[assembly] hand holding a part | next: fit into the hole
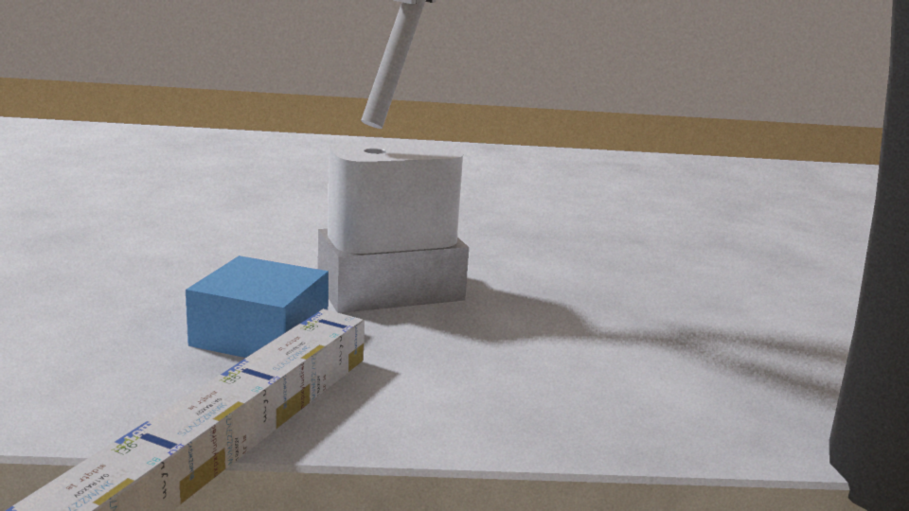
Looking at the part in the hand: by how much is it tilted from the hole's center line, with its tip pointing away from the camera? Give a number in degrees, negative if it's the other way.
-22

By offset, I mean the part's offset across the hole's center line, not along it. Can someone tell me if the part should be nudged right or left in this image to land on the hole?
It should be nudged right.

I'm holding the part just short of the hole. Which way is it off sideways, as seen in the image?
Left.

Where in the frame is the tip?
[371, 124]

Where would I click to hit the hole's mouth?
[375, 151]

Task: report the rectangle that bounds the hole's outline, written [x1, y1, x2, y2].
[364, 148, 386, 153]

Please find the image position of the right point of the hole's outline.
[386, 151]

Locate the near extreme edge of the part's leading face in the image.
[373, 122]

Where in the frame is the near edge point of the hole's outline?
[375, 153]

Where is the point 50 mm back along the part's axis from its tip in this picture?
[403, 33]

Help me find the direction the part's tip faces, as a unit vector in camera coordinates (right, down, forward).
[-0.32, 0.95, -0.05]

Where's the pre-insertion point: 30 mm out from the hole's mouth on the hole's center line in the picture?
[377, 93]

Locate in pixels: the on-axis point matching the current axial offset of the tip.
[376, 123]

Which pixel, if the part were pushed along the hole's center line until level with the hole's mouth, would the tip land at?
[370, 151]
